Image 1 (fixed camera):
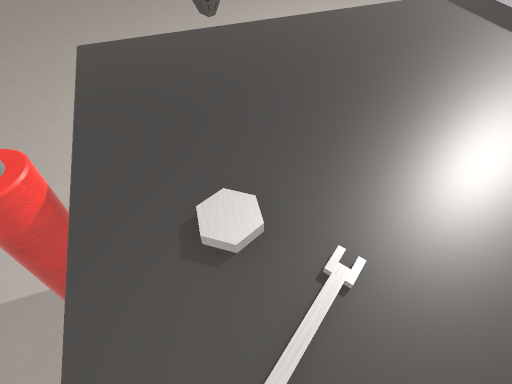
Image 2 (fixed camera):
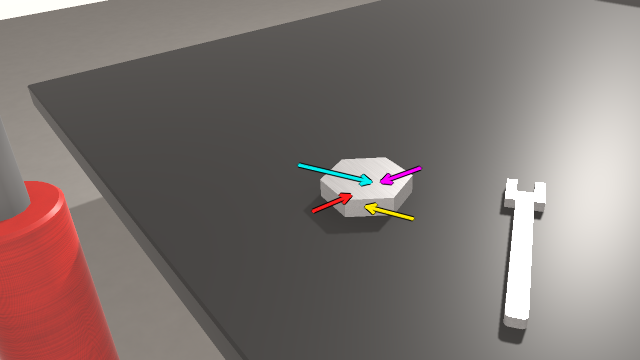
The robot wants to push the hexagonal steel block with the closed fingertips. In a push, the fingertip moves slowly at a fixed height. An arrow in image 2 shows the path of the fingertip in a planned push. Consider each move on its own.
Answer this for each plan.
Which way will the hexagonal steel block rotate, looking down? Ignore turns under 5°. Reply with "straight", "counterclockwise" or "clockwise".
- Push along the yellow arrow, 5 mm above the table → clockwise
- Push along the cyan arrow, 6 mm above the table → clockwise
